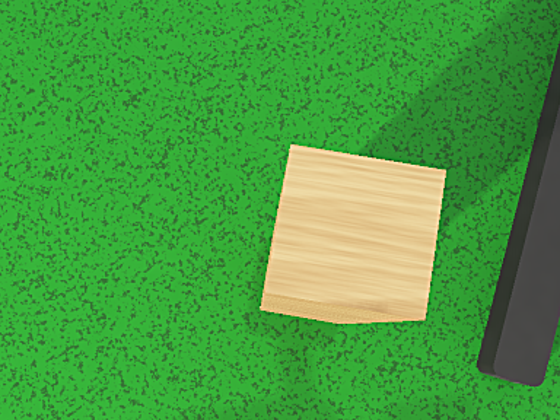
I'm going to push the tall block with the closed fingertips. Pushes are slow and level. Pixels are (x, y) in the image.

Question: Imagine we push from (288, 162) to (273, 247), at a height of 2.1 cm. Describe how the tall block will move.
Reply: It slides, and turns counterclockwise by about 30° (seen from above).
